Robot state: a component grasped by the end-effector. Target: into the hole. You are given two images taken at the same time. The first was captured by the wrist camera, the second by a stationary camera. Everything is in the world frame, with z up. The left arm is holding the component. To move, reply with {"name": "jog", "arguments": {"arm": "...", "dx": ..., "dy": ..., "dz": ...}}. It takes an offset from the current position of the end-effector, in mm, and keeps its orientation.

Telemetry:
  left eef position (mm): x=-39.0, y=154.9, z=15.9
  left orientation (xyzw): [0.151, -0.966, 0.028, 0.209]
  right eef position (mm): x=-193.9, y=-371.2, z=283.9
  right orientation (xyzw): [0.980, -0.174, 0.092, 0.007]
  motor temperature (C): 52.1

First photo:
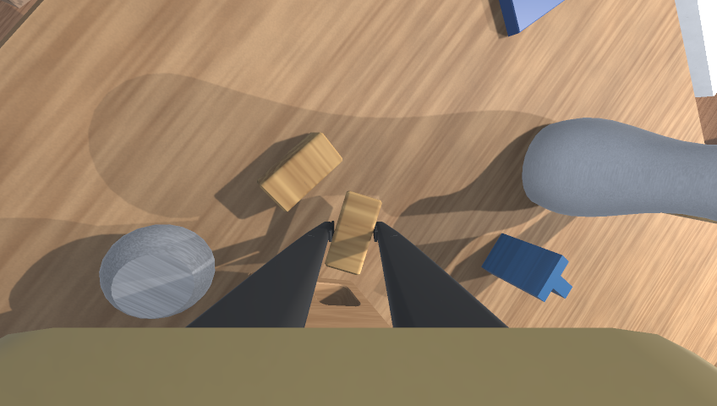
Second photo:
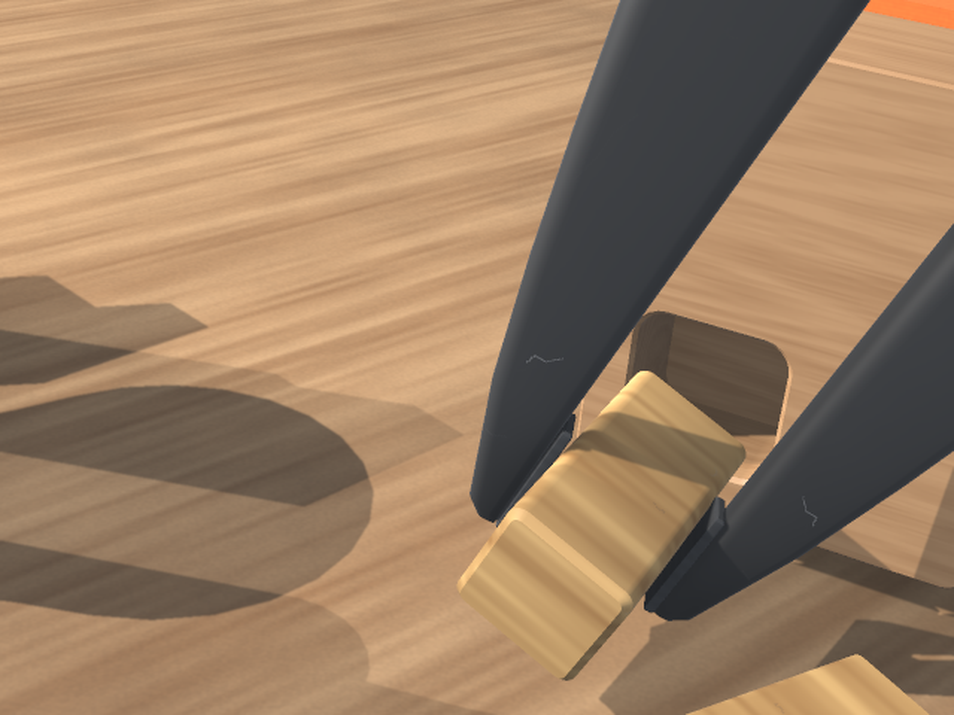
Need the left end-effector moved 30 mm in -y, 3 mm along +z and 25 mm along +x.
{"name": "jog", "arguments": {"arm": "left", "dx": 25.0, "dy": -30.0, "dz": 3.0}}
